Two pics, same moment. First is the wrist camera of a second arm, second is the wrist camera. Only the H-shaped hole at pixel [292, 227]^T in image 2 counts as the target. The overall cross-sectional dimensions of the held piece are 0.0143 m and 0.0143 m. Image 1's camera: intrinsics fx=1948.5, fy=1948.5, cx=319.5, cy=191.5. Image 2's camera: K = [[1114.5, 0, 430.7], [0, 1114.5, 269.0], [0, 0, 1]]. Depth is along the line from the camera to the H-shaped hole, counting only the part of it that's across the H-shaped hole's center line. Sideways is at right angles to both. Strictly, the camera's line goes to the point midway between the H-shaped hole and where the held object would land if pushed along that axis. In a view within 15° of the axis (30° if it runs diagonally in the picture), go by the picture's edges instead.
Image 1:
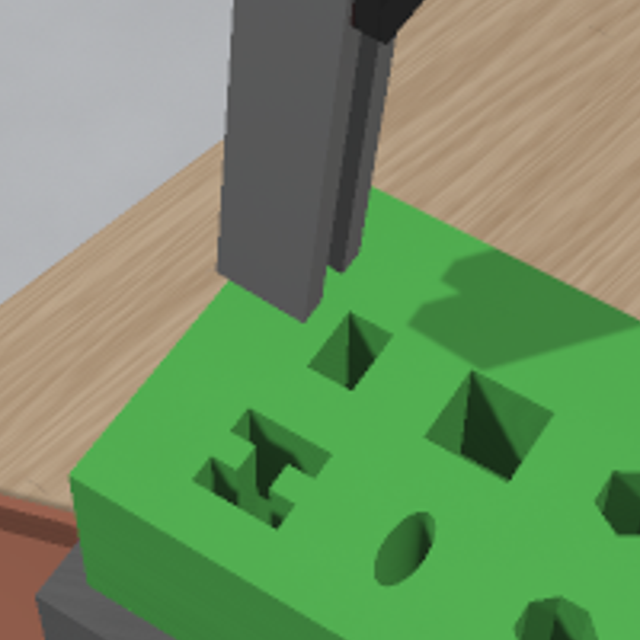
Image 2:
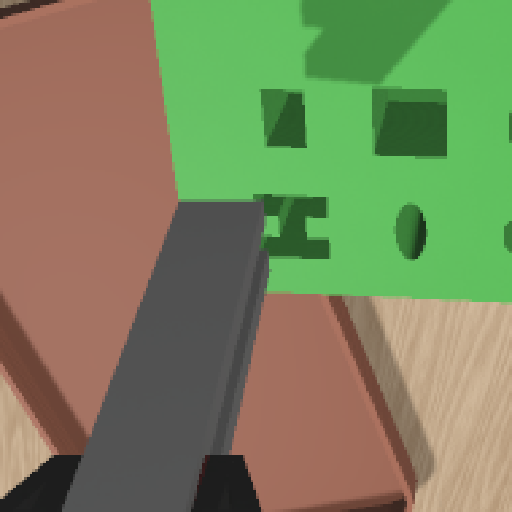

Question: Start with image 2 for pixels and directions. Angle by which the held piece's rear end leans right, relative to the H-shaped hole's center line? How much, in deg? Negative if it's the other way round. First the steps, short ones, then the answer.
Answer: Tip at (225, 236)
50 mm back along its center line: (169, 429)
If it were straight, that would be at (140, 428)
The difference has a component of 27.5 px right
At about 7.48 px/mm, that's 27.5 / 7.48 = 3.7 mm
Its rear end leans asin(3.7 / 50) = 4° that way, so its tip points left
Answer: 4

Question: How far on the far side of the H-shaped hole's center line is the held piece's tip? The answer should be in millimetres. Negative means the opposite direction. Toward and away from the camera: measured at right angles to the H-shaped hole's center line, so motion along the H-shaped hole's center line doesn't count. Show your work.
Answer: Image 2: tip at (225, 236), H-shaped hole at (292, 227)
Image 1: tip at (288, 262), H-shaped hole at (262, 467)
Let g be the gap along the axis, d the offset away from image 2's camera, and s the offset to the right in image 2
s ≈ -10.8 mm
In image 2 it looks 5.4 mm out along the axis: 0.55 g + 0.84 d + 0.04 s = 5.4
In image 1 it looks 27.8 mm out along the axis: 0.5 g - 0.46 d - 0.73 s = 27.8
Solving: g = 28.8 mm, d = -11.9 mm
Answer: -11.9
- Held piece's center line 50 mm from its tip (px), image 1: (316, 25)
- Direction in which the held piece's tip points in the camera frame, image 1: [-0.08, 0.58, 0.81]
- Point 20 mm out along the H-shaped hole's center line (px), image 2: (272, 282)
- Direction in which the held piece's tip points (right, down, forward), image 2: [0.00, -0.55, 0.84]
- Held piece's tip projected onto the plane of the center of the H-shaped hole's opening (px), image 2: (260, 159)
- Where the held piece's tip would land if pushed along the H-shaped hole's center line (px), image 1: (288, 376)

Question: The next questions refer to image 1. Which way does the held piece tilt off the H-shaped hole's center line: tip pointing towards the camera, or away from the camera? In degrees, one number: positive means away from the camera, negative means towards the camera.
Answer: 3

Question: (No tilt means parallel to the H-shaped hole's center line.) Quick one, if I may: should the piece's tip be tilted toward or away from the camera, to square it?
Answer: Toward

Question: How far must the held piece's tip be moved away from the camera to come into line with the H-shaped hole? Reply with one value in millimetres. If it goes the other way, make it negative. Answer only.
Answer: -15.5

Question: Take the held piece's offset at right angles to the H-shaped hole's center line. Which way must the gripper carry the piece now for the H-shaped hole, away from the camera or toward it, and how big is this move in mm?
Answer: Toward the camera, 15.5 mm.
